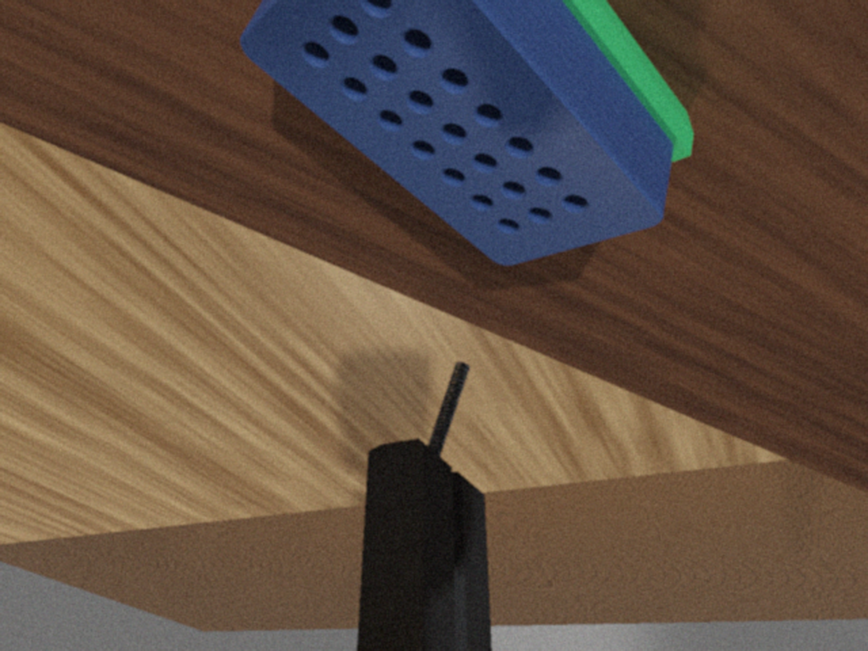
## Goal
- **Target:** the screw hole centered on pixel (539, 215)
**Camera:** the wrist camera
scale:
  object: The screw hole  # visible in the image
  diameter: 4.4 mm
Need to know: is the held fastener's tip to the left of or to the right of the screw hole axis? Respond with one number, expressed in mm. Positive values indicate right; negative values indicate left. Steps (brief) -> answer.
Leading end at (463, 364), screw hole at (539, 215)
Gap along the axis ≈ 36.4 mm
Pushed straight in, it lands at (509, 206)
Its miss has a component of 32.0 px left
Scale that way ≈ 4.9 px/mm
Offset = 32.0 / 4.9 = 6.5 mm
Final answer: -6.5
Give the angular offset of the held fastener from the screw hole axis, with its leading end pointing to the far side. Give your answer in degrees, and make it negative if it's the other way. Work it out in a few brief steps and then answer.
If it were straight, the held fastener would be seen about 68° from end-on
It's seen about 70° from end-on
Its rear end leans 70 - 68 = 2° to the far side, so its leading end points to the near side
Final answer: -2
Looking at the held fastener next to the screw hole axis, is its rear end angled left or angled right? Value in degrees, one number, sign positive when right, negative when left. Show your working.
Leading end at (463, 364)
10 mm back along its center line: (445, 415)
If it were straight, that would be at (448, 416)
The difference has a component of 2.4 px left
At about 5.76 px/mm, that's 2.4 / 5.76 = 0.4 mm
Its rear end leans asin(0.4 / 10) = 2° that way, so its leading end points right
Final answer: -2
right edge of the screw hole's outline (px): (550, 218)
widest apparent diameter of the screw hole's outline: 22 px
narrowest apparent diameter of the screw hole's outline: 13 px
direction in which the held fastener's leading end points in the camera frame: [0.32, -0.86, 0.39]
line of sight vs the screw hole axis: 54°
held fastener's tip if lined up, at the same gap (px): (497, 375)
